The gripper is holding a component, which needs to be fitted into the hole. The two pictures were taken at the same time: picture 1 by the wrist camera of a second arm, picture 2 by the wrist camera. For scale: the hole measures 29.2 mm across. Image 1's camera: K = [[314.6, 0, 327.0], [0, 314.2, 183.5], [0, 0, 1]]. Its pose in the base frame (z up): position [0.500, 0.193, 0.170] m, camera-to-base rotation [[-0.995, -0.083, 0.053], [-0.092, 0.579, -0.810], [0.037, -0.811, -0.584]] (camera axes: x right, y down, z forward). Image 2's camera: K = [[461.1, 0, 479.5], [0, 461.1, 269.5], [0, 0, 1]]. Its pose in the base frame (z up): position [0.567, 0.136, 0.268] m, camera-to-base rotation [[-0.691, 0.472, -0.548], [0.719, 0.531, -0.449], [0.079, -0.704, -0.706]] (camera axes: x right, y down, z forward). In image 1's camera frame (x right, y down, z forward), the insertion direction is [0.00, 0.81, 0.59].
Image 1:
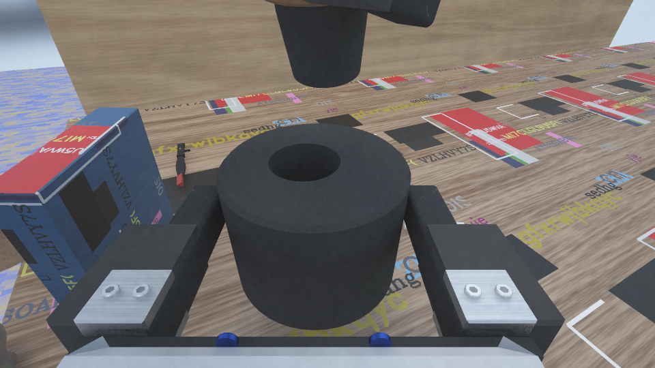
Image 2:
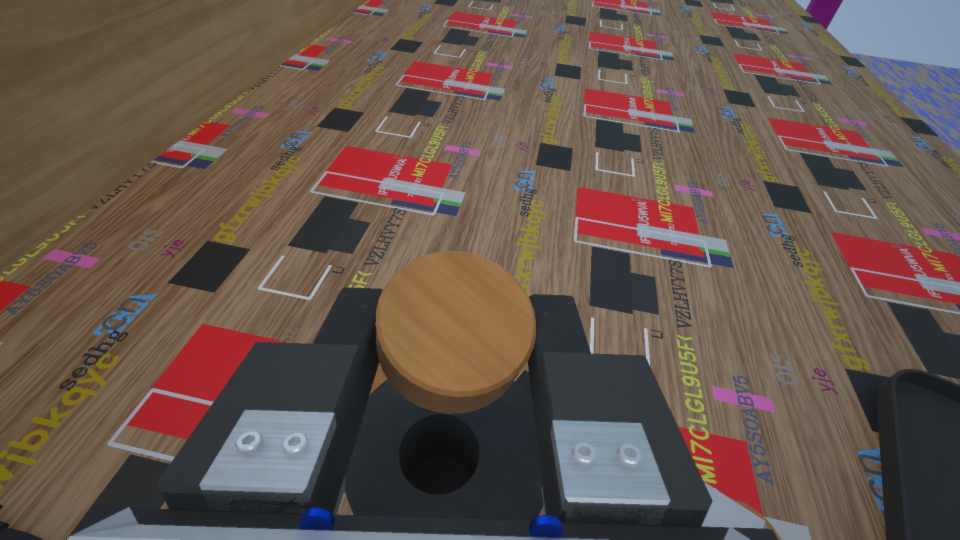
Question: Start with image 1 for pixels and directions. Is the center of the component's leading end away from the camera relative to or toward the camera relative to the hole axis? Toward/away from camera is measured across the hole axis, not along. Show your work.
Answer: Image 1: leading end at (326, 70), hole at (304, 160)
Image 2: leading end at (440, 375), hole at (439, 451)
Let g be the gap along the axis, d the offset away from image 1's camera, and s the offset to the right in image 1
s ≈ 9.2 mm
In image 1 it looks 32.2 mm out along the axis: 0.85 g + 0.52 d - 0.02 s = 32.2
In image 2 it looks 0.8 mm across the axis (right is positive): -0.76 d + 0.65 s = 0.8
Solving: g = 33.9 mm, d = 6.8 mm
Final answer: Away
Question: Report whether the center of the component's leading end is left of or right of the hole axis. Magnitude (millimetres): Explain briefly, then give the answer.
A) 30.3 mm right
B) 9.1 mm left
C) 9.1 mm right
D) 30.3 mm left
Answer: Leading end at (326, 70), hole at (304, 160)
Gap along the axis ≈ 33.8 mm
Pushed straight in, it lands at (326, 151)
Its miss has a component of 22.1 px right
Scale that way ≈ 2.42 px/mm
Offset = 22.1 / 2.42 = 9.1 mm
Final answer: C
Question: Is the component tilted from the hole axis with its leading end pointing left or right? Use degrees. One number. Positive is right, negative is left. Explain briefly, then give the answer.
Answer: Leading end at (326, 70)
20 mm back along its center line: (322, 10)
If it were straight, that would be at (326, 6)
The difference has a component of 4.4 px left
At about 3.14 px/mm, that's 4.4 / 3.14 = 1.4 mm
Its back end leans asin(1.4 / 20) = 4° that way, so its leading end points right
Final answer: 4
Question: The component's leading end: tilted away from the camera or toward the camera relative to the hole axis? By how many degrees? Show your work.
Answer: If it were straight, the component would be seen about 74° from end-on
It's seen about 62° from end-on
Its back end leans 74 - 62 = 12° toward the camera, so its leading end points away from the camera
Final answer: Away, 12°
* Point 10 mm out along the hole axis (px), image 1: (303, 138)
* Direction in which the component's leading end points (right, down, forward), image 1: [0.06, 0.67, 0.74]
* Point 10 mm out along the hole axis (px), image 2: (439, 440)
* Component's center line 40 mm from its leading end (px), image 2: (457, 320)
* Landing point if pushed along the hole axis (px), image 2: (441, 421)
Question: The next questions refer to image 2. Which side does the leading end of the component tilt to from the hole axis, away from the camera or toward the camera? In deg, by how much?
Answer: Away, 11°
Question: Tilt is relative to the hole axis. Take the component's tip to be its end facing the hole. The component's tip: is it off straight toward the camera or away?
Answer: Away, by 11°.
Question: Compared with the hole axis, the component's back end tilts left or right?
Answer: Right
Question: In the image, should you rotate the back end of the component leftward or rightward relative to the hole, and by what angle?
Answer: Leftward, 6°
